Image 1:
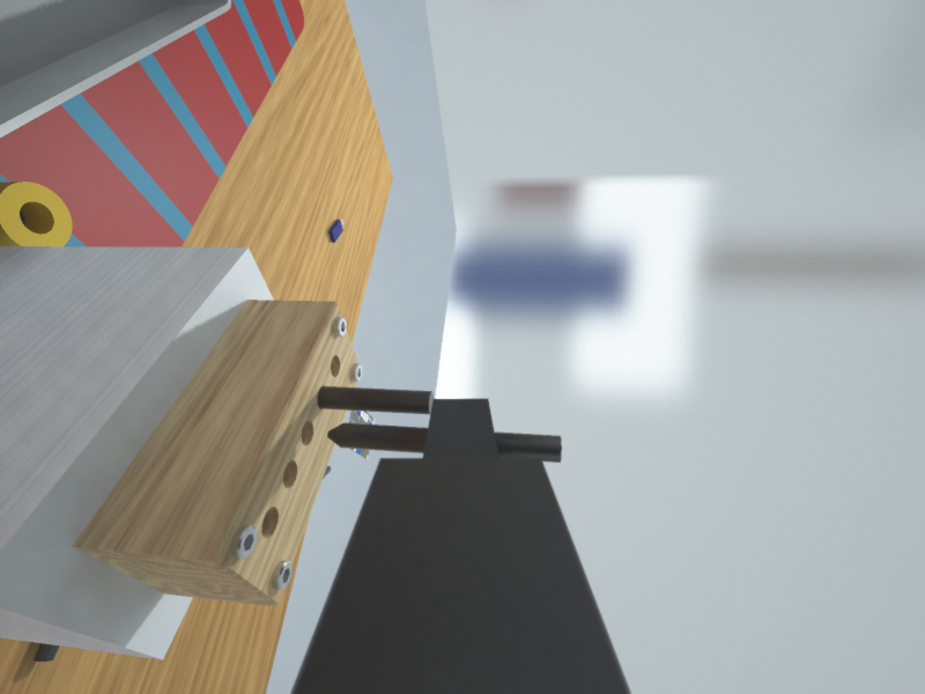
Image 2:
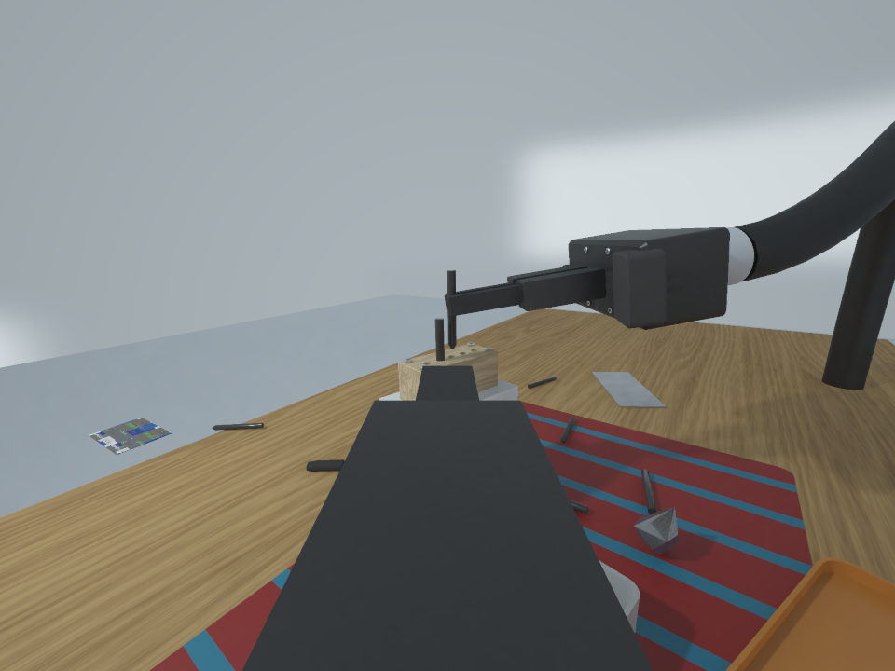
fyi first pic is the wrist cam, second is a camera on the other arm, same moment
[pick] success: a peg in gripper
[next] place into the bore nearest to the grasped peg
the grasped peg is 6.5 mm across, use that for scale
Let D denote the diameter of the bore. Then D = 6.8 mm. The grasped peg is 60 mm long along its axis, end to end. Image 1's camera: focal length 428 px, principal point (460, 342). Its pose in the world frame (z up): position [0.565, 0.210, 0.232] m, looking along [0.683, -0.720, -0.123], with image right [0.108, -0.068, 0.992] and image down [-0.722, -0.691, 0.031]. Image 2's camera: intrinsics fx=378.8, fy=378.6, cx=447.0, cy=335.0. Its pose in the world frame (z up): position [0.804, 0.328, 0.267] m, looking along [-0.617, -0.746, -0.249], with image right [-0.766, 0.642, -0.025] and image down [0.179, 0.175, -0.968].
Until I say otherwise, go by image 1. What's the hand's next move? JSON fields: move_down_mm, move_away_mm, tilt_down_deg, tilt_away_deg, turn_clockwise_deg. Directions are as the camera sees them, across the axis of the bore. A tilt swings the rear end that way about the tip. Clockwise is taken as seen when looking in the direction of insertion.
{"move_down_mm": 0.0, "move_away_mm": 0.1, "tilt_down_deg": 0, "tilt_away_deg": 0, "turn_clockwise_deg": 0}
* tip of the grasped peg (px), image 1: (329, 434)
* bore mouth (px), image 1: (307, 433)
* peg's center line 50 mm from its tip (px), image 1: (518, 446)
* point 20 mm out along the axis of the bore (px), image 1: (379, 437)
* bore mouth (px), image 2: (452, 356)
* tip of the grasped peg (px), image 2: (452, 349)
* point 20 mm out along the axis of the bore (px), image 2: (452, 331)
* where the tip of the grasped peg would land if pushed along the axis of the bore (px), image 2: (452, 356)
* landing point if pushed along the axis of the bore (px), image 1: (307, 433)

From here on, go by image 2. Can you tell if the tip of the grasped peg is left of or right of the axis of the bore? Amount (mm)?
right, 0.1 mm
